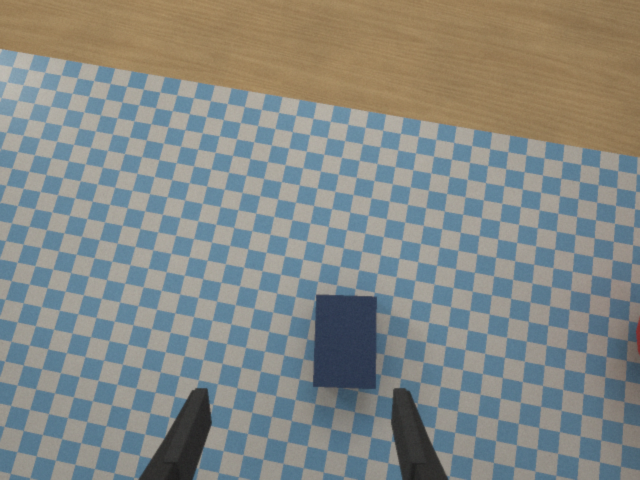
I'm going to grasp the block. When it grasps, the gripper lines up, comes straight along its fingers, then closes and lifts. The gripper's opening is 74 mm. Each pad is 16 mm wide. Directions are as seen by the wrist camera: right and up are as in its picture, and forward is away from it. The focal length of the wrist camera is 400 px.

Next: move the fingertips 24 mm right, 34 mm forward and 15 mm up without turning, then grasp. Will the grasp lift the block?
Yes

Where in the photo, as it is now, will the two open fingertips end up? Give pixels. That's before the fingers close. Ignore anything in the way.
(277, 347) and (427, 347)

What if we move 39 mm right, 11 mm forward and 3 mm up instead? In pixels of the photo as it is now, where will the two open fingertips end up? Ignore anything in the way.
(306, 388) and (476, 389)
